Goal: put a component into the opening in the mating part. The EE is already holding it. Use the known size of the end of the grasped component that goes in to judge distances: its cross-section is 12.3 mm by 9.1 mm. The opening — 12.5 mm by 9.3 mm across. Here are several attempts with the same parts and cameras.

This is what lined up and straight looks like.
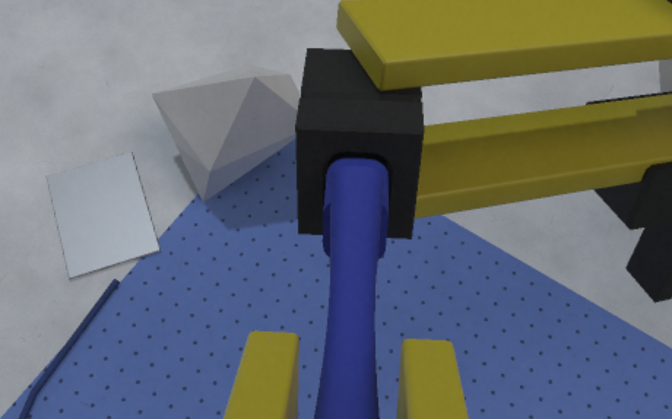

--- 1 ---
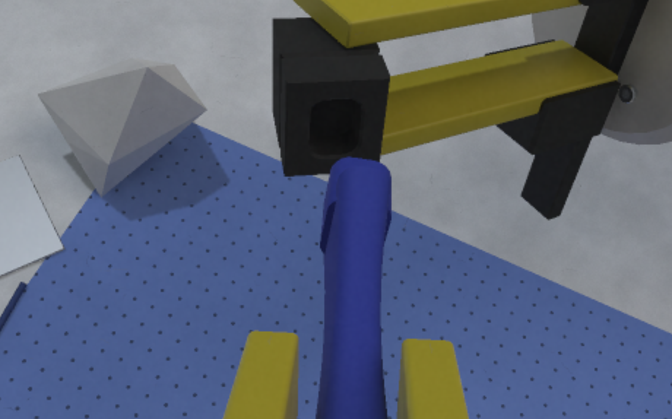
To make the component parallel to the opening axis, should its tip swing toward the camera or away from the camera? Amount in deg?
Toward, 4°

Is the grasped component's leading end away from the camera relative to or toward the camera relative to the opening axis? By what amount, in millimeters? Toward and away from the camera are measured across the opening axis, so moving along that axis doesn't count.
Toward, 8 mm
